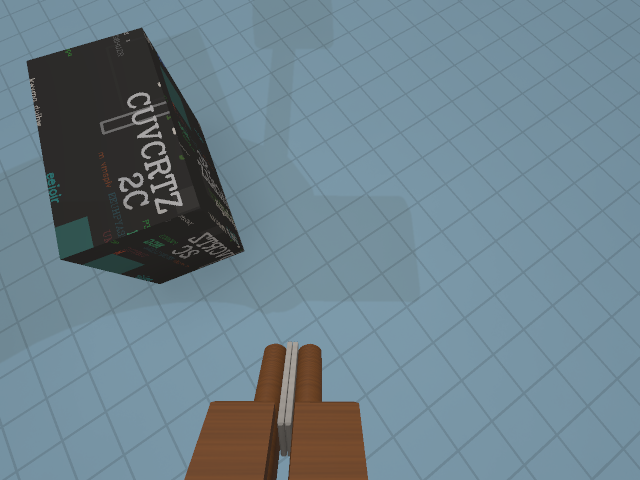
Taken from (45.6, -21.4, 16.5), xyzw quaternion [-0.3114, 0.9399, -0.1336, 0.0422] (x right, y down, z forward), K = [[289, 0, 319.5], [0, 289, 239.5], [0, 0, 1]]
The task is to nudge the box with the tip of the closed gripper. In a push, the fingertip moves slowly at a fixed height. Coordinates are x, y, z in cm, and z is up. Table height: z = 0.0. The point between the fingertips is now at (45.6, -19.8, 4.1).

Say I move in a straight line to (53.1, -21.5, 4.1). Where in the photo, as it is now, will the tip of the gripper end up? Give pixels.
(189, 219)

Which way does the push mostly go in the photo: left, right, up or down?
up

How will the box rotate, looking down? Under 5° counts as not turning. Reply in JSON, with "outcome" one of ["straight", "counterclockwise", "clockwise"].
{"outcome": "straight"}
